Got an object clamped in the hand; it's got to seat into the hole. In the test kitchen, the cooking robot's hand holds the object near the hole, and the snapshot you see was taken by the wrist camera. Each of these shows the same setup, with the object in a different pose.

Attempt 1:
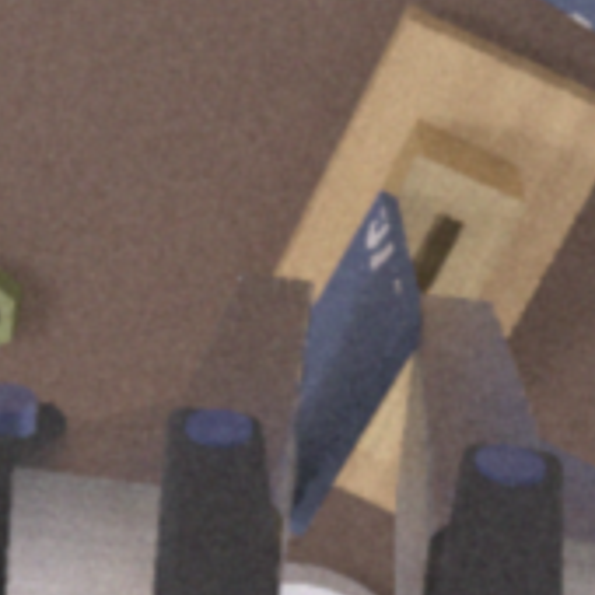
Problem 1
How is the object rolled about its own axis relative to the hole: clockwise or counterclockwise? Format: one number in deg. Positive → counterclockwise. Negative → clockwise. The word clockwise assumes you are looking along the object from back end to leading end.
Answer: -3
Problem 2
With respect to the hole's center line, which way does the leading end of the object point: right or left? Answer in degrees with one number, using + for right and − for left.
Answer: -5
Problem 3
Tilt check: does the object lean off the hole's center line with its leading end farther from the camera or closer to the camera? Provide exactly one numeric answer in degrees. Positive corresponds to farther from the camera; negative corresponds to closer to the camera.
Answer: -2
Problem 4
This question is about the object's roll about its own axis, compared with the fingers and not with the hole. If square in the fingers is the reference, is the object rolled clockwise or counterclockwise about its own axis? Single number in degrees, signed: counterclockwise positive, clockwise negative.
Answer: -22
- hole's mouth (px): [401, 312]

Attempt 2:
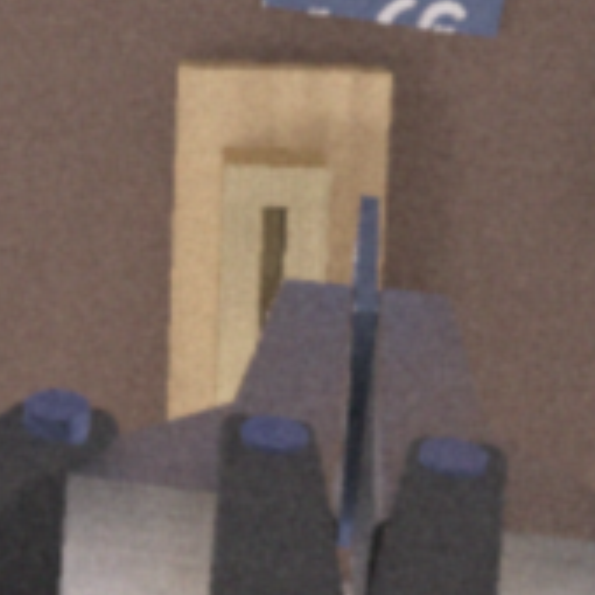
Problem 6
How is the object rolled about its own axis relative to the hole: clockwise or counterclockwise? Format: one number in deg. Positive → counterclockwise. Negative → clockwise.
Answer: -3
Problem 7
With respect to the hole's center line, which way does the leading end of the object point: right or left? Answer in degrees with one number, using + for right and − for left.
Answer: 9
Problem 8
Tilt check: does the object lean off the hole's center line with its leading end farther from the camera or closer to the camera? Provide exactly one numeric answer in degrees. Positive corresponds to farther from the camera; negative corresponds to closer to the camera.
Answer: -4
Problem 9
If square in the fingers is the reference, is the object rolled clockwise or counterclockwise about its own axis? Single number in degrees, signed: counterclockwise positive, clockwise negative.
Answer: 0
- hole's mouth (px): [271, 305]
